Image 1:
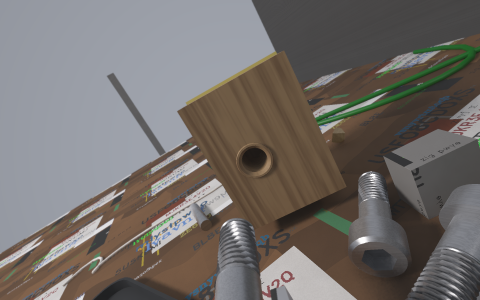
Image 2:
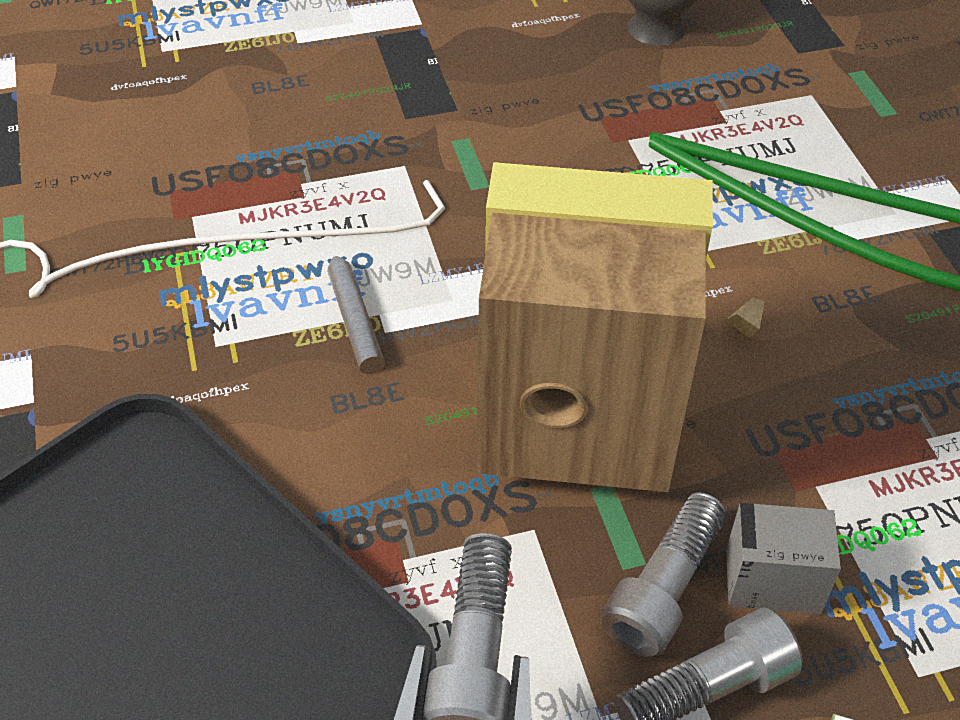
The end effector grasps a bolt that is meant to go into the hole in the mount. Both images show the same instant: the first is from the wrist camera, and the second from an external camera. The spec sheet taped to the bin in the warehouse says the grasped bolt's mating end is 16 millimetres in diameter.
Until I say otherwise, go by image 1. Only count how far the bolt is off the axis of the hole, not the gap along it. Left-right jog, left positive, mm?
-12 mm

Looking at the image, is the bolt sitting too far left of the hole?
Yes

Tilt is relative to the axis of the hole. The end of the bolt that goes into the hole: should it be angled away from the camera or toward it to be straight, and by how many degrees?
Away from the camera, 3°

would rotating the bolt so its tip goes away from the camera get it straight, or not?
yes

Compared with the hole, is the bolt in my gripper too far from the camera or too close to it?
It's too far from the camera.

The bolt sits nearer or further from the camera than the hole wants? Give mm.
Further, 14 mm.
